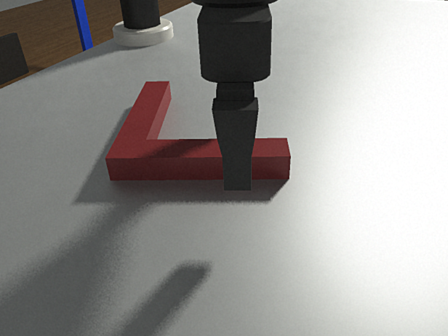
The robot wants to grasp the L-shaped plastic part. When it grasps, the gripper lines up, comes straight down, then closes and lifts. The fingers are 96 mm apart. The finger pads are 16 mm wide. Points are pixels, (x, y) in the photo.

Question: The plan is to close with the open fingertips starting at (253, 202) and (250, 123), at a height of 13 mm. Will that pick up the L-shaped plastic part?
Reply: Yes
